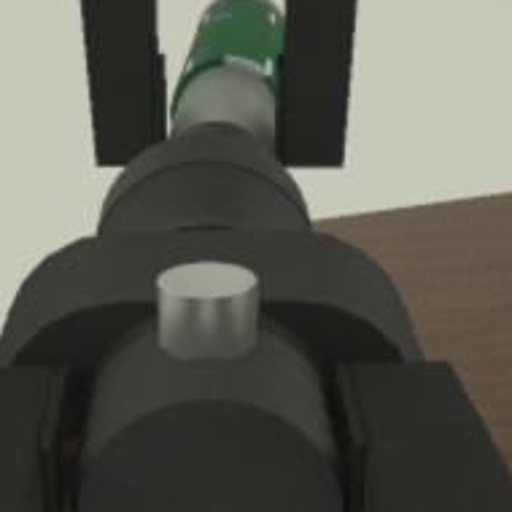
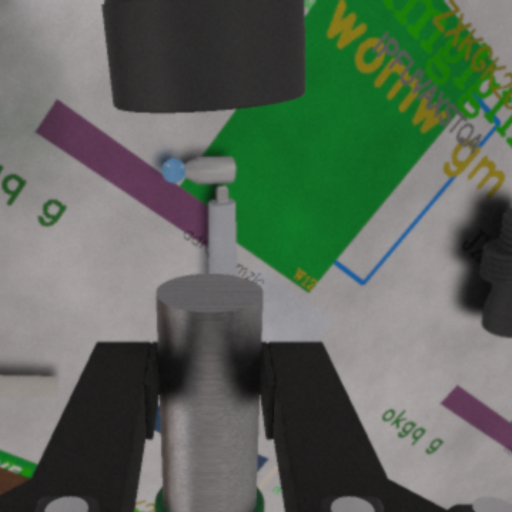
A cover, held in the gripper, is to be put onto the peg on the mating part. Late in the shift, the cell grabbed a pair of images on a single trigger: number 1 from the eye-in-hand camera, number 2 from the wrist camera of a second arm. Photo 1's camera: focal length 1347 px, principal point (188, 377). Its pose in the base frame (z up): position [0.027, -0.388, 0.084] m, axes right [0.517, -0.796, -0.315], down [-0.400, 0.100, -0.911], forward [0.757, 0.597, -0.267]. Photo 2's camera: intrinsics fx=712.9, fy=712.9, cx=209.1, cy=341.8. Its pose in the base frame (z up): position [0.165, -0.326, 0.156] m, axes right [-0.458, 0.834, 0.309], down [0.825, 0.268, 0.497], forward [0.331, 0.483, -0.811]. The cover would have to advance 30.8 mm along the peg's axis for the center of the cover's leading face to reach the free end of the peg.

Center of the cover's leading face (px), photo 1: (204, 238)
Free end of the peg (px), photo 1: (215, 178)
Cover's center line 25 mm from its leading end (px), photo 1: (205, 306)
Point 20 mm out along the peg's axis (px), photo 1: (208, 217)
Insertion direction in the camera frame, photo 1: [0.07, -0.41, 0.91]
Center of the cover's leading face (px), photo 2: (209, 99)
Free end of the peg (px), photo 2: (209, 291)
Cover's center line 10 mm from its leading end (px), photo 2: (204, 26)
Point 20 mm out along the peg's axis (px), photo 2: (209, 171)
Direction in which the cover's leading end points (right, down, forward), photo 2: [0.07, 0.90, 0.42]
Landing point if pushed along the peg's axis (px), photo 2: (209, 292)
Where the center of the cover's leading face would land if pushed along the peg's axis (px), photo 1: (216, 175)
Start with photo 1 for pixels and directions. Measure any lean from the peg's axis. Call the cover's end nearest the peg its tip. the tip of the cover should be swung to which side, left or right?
right
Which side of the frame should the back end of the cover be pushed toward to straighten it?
Left
